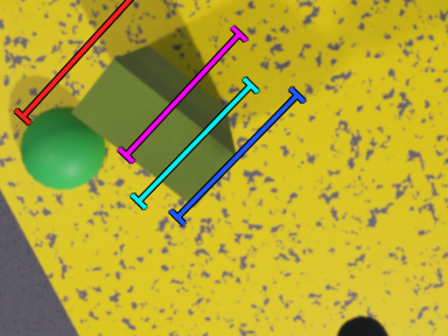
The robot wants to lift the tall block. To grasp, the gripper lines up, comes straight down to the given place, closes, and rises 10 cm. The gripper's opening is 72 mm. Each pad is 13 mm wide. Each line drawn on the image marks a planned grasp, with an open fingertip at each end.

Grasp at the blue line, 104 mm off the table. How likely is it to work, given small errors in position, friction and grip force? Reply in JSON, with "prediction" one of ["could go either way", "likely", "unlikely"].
{"prediction": "unlikely"}
